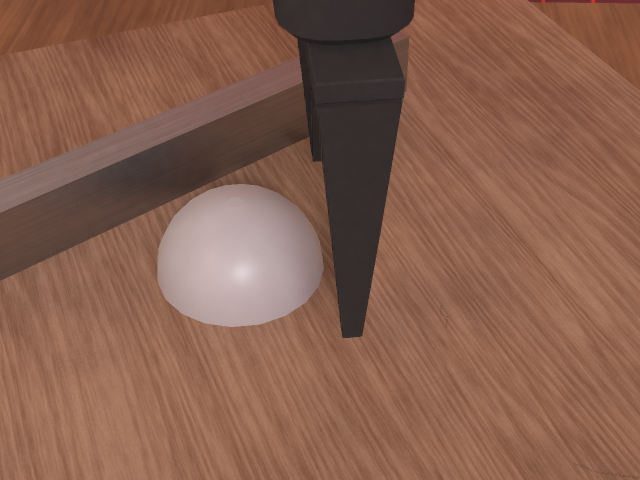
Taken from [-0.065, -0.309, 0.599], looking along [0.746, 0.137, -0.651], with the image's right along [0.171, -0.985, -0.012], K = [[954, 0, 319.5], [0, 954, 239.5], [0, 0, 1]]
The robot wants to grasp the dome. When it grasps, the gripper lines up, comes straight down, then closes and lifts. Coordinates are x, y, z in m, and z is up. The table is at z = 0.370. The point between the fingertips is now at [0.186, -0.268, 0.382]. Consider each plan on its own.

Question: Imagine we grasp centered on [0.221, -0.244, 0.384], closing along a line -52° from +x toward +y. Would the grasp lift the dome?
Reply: No.

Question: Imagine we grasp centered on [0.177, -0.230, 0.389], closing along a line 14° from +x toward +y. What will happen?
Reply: It slips out of the fingers as they lift.

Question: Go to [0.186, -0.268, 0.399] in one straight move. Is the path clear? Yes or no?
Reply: Yes

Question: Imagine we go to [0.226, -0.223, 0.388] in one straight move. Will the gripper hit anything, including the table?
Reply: Yes.
